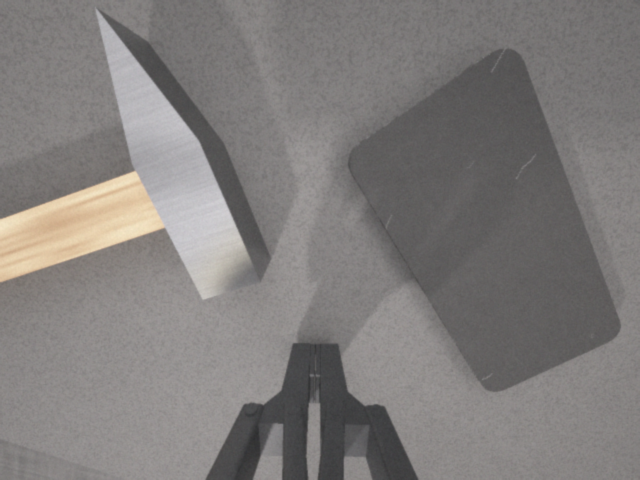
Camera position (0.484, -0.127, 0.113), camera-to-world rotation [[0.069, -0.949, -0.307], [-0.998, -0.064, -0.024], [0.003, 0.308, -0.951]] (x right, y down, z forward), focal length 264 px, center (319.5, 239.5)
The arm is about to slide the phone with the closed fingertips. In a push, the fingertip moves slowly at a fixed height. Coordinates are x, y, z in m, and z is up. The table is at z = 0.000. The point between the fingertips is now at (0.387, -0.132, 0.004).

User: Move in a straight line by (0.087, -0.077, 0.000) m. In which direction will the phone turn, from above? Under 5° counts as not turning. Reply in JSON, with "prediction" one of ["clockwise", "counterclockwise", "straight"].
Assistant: {"prediction": "clockwise"}

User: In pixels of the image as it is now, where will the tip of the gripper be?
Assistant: (514, 195)

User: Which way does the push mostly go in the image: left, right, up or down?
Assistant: right

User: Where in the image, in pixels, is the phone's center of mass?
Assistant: (493, 252)

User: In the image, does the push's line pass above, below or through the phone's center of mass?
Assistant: Above it
